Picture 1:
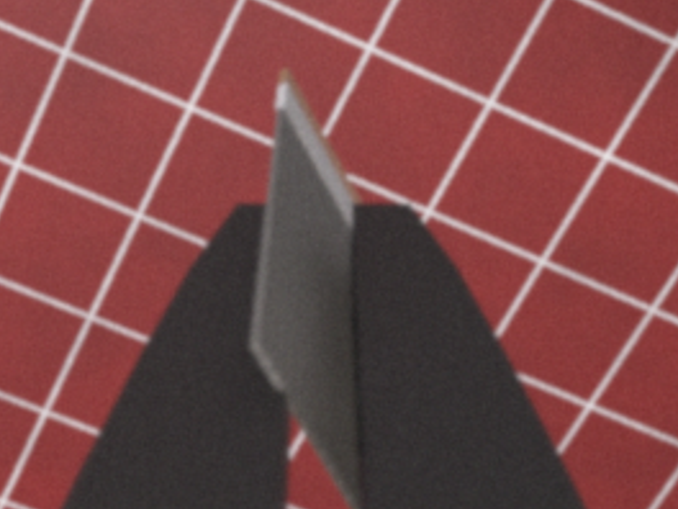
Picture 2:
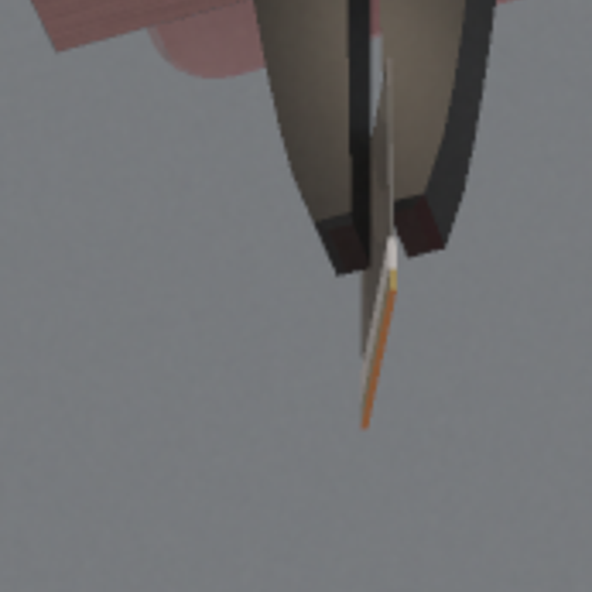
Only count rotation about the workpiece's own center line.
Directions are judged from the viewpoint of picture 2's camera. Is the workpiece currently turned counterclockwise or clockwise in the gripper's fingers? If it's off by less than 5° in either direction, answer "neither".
Clockwise
